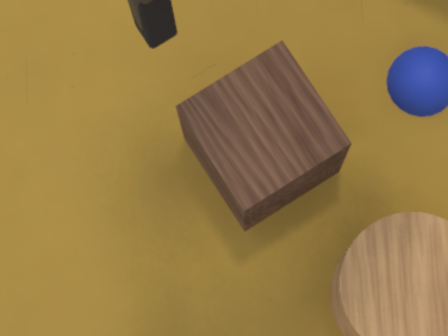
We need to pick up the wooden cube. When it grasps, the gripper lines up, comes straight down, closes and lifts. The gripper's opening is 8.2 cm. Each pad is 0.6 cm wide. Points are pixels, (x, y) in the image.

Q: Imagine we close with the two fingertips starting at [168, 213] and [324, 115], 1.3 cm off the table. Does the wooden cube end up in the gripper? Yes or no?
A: Yes
